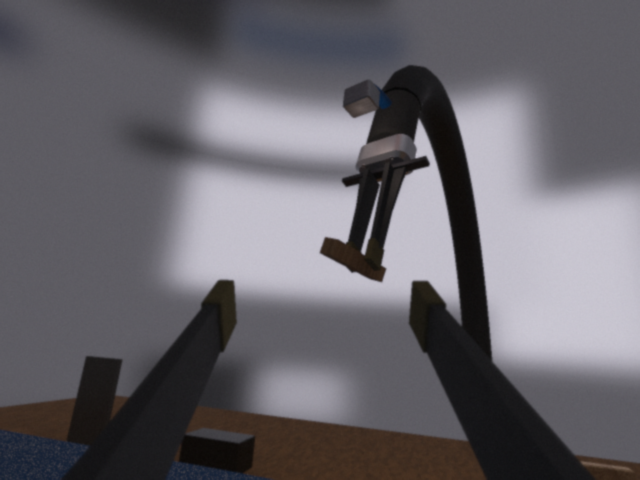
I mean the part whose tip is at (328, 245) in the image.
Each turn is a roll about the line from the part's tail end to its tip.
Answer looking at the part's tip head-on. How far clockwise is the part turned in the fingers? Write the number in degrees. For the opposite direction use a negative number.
16
